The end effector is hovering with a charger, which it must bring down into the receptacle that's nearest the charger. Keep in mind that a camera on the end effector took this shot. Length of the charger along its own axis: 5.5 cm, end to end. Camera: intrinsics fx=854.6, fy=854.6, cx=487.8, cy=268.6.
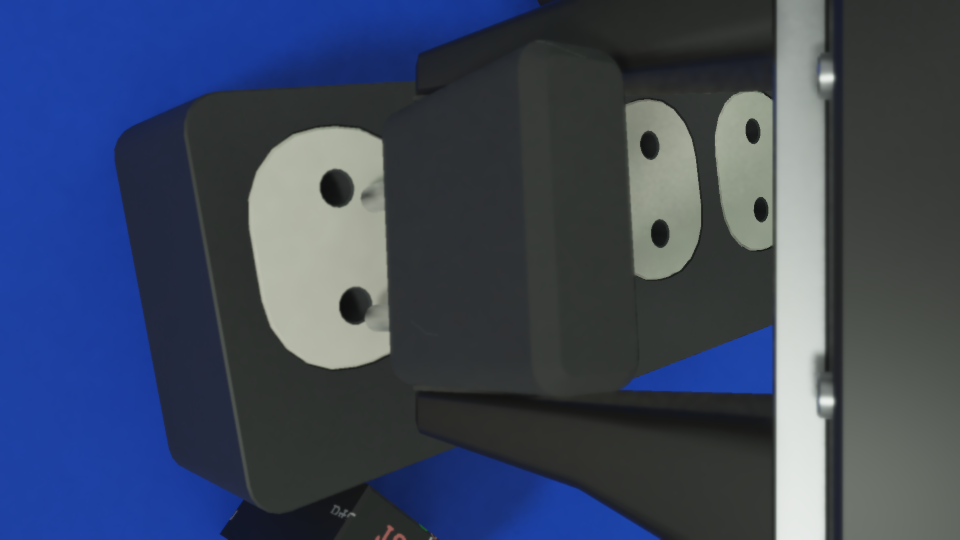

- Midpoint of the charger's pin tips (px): (373, 258)
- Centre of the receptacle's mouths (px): (346, 247)
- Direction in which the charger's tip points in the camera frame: [-0.54, 0.08, 0.84]
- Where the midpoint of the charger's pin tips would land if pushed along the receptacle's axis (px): (365, 258)
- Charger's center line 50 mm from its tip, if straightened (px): (601, 254)

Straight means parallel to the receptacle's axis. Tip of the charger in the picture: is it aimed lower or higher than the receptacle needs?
lower

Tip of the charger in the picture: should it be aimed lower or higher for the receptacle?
higher

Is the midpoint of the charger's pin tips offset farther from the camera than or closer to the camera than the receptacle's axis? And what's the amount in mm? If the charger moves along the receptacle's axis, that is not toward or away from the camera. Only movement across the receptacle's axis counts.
Farther, 3.4 mm

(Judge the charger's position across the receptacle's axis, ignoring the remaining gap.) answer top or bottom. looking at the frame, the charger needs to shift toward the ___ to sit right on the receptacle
top

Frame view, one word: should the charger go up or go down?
up

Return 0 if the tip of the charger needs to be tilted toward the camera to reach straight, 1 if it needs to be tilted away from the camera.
0

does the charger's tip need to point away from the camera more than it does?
no

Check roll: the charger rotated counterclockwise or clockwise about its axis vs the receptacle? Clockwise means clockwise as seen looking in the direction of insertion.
Clockwise

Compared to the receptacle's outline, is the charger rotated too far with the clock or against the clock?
with
